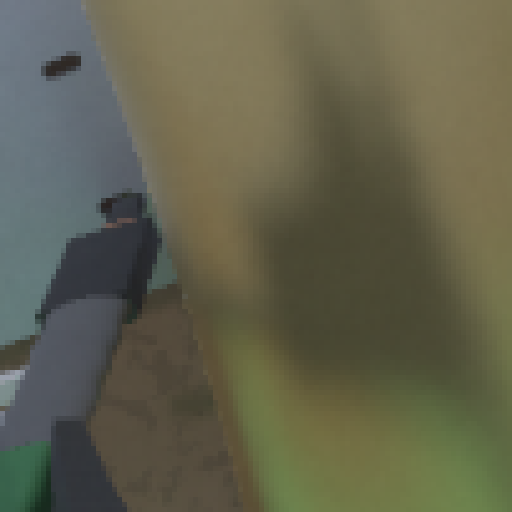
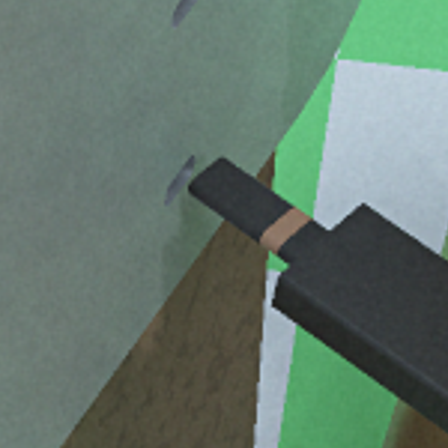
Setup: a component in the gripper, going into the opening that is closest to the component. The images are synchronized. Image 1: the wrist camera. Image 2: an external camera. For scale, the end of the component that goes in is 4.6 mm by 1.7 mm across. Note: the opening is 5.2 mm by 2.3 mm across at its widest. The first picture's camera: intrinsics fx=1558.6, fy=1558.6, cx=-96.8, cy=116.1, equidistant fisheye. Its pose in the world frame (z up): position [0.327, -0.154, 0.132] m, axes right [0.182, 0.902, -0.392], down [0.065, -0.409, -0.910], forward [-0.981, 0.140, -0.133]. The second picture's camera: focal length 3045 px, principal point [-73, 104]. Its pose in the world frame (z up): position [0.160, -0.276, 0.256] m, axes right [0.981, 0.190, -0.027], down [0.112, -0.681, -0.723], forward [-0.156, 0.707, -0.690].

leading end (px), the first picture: [129, 202]
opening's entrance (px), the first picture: [117, 203]
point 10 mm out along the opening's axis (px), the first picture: [117, 224]
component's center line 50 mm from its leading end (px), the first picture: [47, 419]
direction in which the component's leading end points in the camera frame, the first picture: [0.28, -0.37, 0.89]
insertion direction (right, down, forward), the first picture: [0.13, -0.20, 0.97]
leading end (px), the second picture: [205, 174]
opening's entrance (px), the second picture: [180, 180]
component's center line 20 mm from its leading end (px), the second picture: [408, 318]
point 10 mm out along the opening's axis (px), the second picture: [295, 225]
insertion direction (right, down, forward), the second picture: [-0.86, -0.34, 0.39]
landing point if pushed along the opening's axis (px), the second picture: [189, 168]
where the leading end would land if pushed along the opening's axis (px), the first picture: [129, 199]
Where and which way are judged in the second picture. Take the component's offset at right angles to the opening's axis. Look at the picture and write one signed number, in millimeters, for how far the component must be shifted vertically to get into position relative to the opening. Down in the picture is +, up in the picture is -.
+1.2 mm
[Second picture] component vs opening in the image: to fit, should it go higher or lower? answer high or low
low
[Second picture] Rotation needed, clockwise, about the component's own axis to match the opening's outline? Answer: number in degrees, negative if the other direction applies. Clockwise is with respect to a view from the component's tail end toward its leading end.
0
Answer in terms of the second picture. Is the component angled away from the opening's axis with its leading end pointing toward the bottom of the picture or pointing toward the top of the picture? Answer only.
up
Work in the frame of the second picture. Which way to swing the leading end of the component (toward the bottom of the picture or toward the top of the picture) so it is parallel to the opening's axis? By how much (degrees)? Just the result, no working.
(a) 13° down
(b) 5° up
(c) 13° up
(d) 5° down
a
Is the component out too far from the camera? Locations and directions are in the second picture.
Yes
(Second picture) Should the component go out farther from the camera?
No
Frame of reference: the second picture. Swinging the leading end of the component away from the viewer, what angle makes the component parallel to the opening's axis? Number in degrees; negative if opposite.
-4
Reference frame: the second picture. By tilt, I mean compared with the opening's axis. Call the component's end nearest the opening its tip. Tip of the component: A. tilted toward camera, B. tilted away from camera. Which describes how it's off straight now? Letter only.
B
